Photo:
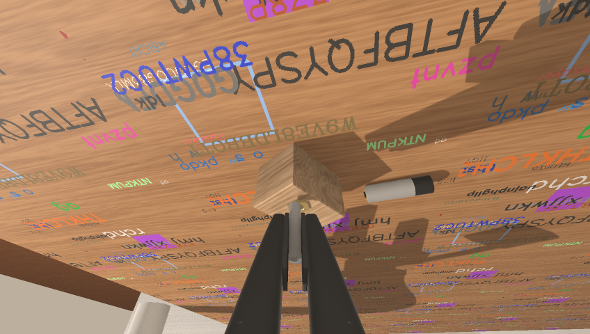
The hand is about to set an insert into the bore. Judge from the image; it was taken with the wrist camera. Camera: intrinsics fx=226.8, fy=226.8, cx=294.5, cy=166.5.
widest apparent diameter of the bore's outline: 11 px
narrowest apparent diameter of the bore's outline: 6 px
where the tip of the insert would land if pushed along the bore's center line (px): [295, 200]
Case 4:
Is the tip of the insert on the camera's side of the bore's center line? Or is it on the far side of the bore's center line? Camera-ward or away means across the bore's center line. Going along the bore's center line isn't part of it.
camera's side
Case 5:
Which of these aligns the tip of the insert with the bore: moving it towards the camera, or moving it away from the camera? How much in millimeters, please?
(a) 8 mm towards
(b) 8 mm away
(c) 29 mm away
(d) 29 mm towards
b
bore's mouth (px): [298, 207]
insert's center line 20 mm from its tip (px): [295, 235]
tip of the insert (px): [295, 204]
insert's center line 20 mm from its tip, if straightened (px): [294, 235]
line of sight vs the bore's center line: 57°
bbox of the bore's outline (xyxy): [293, 204, 304, 210]
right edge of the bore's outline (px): [304, 207]
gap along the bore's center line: 3 mm
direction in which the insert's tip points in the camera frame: [0.00, -0.74, 0.67]
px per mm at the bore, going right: 1.5
